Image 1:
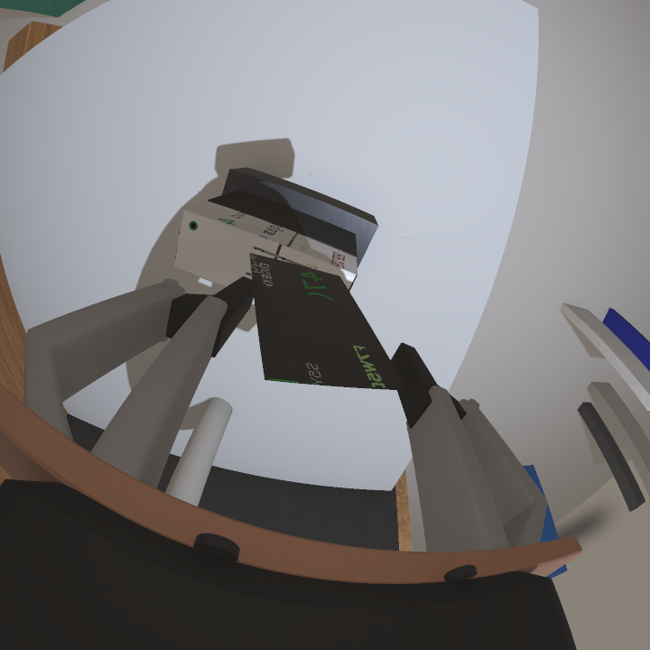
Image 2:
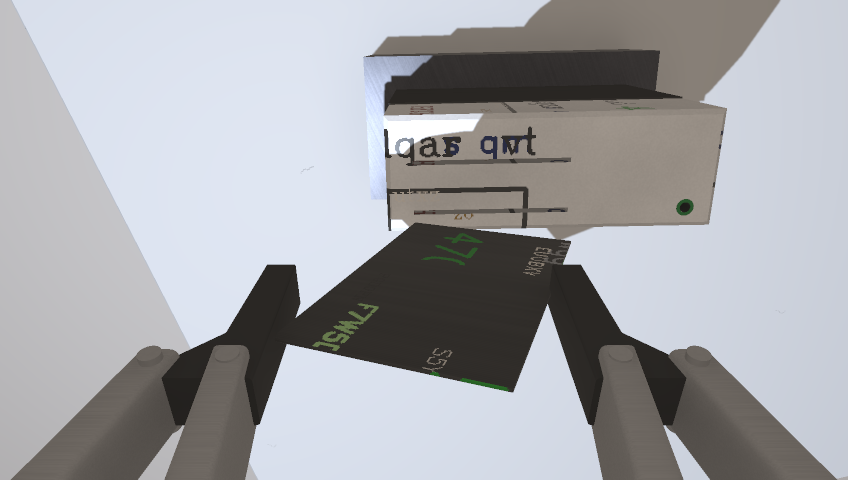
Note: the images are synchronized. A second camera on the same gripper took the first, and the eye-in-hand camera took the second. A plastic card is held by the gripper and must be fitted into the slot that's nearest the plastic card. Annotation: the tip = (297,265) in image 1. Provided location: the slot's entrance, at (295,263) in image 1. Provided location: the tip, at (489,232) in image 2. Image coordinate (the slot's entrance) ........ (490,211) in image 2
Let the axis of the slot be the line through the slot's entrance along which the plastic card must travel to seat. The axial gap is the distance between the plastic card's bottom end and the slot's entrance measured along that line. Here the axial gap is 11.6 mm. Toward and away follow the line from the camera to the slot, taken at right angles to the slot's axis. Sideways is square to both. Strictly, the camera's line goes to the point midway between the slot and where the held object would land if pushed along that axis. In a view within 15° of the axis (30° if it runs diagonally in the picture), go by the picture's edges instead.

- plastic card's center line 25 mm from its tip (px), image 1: (306,288)
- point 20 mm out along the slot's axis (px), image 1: (289,275)
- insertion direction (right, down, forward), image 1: [0.08, -0.52, 0.85]
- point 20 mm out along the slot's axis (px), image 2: (497,228)
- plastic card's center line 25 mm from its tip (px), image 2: (468,258)
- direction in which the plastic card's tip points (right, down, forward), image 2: [0.36, -0.32, 0.88]
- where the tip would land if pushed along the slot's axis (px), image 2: (486,221)
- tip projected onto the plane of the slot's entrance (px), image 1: (300,258)
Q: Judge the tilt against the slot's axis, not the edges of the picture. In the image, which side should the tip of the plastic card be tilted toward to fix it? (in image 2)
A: Left
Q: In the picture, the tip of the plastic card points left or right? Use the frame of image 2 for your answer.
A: right
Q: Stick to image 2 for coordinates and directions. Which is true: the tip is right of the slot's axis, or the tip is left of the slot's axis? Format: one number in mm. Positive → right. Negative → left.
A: -2.9
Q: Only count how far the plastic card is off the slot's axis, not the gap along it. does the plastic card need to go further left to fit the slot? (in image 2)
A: no
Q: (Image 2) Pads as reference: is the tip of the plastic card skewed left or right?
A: right
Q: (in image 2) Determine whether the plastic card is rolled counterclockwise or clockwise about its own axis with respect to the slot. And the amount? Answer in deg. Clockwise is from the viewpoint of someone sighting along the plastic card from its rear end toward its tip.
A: clockwise, 1°
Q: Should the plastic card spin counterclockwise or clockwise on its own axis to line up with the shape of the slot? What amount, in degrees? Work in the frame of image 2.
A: counterclockwise, 1°
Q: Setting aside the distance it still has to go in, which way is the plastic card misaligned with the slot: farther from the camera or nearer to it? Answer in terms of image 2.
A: Farther
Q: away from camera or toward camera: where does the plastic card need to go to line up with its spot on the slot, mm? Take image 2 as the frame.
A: toward camera, 3.2 mm
